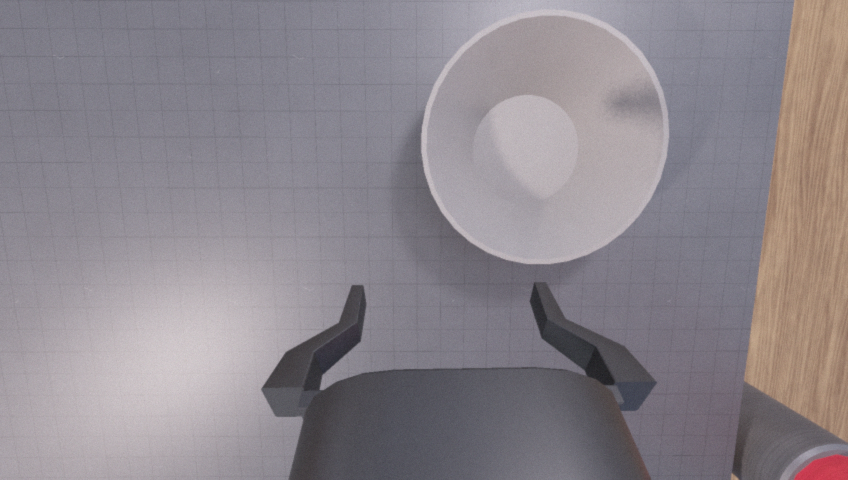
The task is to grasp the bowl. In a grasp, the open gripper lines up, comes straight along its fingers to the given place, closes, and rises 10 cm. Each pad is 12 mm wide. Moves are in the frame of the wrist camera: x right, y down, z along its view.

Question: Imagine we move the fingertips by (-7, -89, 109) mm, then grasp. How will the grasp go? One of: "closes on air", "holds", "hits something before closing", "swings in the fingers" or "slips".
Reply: swings in the fingers

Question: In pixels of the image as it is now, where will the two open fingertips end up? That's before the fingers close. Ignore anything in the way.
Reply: (380, 145) and (476, 143)

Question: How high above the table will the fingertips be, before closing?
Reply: 35 mm

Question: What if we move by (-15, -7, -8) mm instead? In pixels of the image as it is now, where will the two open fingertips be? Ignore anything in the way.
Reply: (322, 280) and (498, 277)

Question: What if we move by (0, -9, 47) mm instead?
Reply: (379, 265) and (505, 263)
